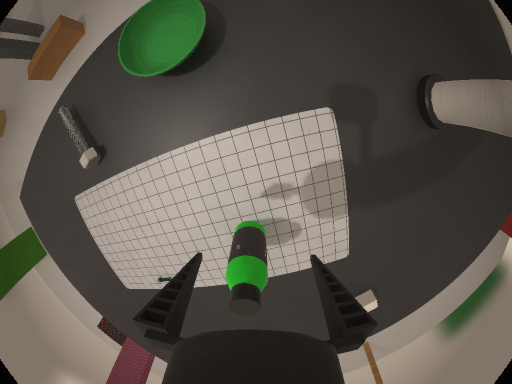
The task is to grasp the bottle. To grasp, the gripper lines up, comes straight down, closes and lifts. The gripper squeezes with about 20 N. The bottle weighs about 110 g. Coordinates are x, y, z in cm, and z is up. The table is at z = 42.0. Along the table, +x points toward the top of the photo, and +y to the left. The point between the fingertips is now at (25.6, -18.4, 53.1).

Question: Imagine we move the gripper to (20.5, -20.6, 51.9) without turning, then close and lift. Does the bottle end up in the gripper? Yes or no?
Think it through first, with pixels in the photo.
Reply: Open fingertips: (235, 287) and (320, 286)
Their height above the table: 9.9 cm
Way in: a finger hits the bottle at (233, 308).
Answer: No
